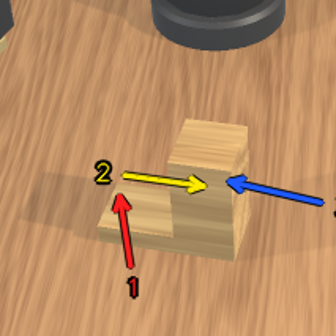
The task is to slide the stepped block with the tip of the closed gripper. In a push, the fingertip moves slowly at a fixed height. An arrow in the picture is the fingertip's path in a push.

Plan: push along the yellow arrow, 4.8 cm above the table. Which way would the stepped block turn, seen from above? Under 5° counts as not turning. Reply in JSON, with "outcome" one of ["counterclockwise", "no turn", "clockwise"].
{"outcome": "counterclockwise"}
